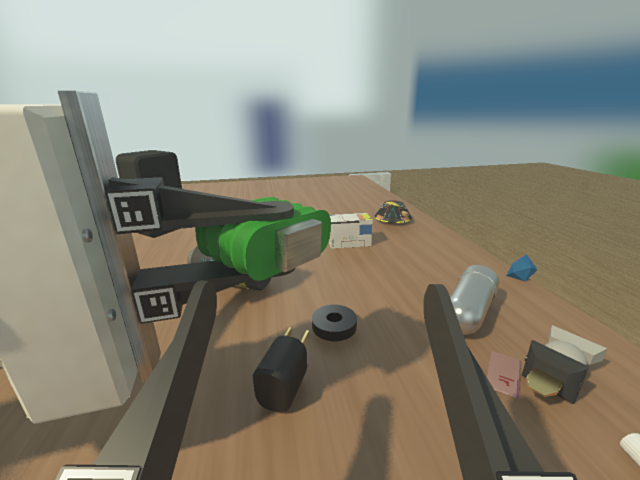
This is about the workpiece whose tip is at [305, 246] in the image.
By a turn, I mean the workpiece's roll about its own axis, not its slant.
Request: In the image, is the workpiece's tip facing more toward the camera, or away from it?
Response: Toward
